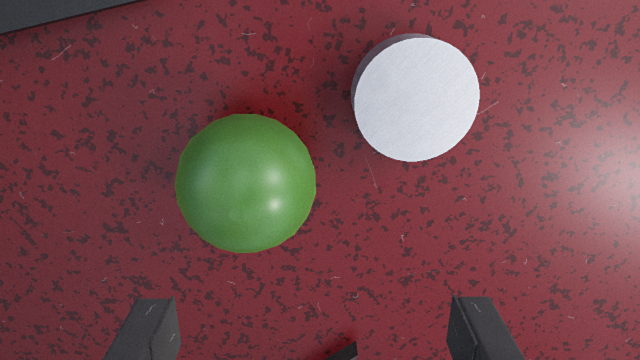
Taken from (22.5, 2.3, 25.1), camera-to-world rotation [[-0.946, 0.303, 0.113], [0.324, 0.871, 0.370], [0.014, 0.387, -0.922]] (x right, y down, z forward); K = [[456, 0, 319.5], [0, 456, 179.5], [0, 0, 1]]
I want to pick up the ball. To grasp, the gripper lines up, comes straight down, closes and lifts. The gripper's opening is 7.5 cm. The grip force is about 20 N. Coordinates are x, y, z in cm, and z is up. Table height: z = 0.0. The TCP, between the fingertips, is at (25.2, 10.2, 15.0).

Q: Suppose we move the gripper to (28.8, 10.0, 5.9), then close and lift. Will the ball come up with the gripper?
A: No.

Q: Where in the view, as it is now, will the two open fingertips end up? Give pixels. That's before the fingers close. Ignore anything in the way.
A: (159, 207) and (319, 206)

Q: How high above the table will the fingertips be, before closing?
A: 5.9 cm
